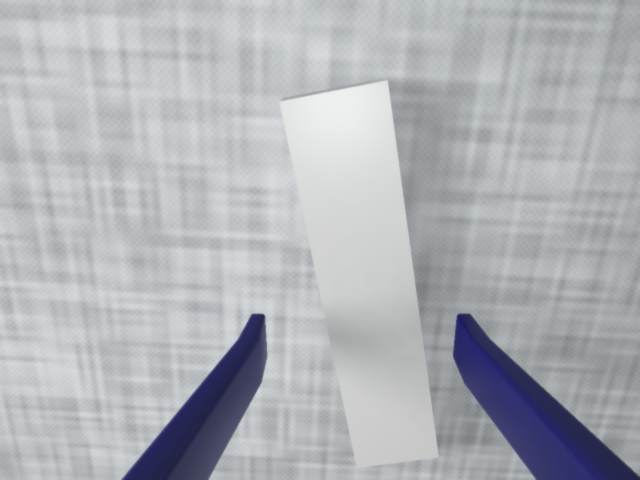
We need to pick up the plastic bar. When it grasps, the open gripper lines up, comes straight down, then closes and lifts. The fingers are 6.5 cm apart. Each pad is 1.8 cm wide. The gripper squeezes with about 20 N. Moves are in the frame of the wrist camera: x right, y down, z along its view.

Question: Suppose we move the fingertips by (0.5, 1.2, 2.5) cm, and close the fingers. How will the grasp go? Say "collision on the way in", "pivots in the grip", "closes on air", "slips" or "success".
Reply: success
